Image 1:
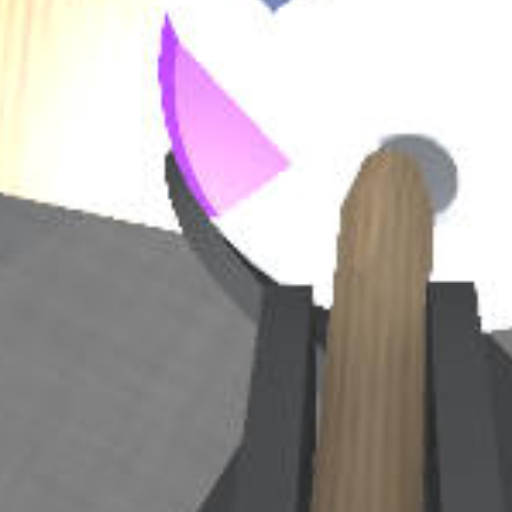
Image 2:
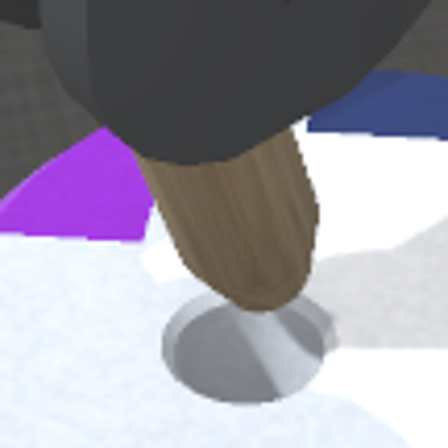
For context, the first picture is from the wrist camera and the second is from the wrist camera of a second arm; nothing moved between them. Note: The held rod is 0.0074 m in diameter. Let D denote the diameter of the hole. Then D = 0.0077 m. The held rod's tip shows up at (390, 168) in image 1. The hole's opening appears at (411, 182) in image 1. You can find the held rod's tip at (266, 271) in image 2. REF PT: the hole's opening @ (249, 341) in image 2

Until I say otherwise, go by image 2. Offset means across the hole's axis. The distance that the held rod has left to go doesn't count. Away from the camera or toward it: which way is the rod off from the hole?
away

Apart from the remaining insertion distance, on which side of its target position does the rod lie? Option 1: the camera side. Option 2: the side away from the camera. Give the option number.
2

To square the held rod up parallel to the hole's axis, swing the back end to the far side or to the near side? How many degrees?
Far side, 18.1°

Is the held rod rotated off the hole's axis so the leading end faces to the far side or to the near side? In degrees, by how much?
Far side, 18.1°

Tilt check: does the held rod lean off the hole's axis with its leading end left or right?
Right
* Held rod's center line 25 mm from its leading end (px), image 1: (370, 455)
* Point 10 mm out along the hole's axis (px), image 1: (395, 247)
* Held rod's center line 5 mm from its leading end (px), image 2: (244, 217)
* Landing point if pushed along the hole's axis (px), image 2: (265, 305)
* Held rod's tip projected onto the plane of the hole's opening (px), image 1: (394, 154)

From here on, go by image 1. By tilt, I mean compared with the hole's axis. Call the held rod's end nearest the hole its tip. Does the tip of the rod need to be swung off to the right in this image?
Yes.
